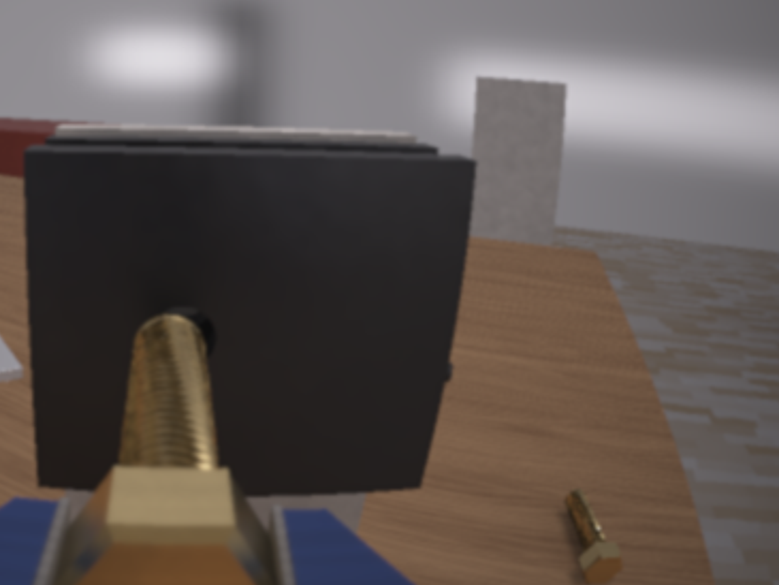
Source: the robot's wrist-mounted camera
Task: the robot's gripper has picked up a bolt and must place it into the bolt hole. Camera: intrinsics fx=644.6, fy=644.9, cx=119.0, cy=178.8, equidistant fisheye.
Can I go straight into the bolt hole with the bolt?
Not yet. Shift the bolt 1.9 mm to the right and 2.0 mm further from the camera. Then slide it straight in.

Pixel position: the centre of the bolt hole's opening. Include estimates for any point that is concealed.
(182,338)

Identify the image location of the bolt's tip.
(169,345)

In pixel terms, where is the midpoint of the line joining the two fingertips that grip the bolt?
(168,533)

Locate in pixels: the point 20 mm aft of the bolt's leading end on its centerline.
(168,418)

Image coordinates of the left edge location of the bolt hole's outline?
(148,337)

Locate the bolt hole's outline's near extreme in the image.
(183,306)

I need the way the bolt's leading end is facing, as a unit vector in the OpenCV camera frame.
[0.07, -0.17, 0.98]

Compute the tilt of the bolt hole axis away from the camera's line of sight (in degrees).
24

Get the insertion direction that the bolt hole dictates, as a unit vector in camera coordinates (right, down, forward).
[0.09, -0.17, 0.98]

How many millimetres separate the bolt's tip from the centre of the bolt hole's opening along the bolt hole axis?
7.1 mm

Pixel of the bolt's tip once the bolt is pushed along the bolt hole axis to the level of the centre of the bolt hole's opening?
(169,326)

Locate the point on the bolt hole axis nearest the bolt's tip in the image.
(182,358)

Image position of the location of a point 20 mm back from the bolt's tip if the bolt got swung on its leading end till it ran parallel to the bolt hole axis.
(165,417)

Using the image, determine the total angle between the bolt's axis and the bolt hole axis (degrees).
1
